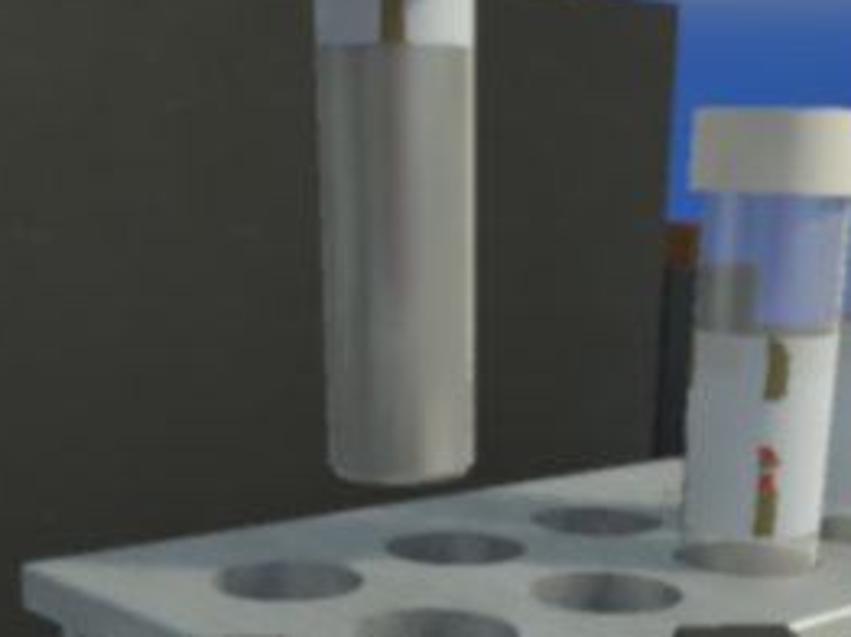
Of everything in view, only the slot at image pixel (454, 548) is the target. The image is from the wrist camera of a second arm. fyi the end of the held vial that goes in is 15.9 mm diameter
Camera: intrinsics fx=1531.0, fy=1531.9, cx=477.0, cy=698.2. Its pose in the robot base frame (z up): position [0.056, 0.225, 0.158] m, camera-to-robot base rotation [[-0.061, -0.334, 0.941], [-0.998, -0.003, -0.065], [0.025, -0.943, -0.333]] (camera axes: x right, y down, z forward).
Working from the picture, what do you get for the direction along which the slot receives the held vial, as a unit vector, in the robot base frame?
[0.00, 0.00, -1.00]
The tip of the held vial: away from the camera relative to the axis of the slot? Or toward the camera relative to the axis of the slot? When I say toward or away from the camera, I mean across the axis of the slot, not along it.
Toward
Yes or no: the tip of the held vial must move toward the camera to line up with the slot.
No
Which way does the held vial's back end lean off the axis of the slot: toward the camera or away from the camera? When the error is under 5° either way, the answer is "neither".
neither
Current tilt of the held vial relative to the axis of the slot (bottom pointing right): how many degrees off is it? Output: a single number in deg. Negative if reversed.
1.4
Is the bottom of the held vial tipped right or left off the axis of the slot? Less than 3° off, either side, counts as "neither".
neither
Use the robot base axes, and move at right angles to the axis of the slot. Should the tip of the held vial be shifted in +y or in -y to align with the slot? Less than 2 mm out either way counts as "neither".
-y
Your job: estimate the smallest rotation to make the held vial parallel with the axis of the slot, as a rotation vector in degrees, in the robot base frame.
[1, 1, 0]
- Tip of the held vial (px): [401, 470]
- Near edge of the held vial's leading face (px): [400, 484]
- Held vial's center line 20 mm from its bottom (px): [398, 286]
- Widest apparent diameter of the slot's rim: 143 px
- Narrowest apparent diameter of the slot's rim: 34 px
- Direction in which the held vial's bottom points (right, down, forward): [0.00, 0.94, 0.35]
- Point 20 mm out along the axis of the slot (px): [458, 377]
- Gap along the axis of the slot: 10 mm
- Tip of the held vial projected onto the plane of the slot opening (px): [400, 560]
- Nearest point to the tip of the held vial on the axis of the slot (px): [456, 460]
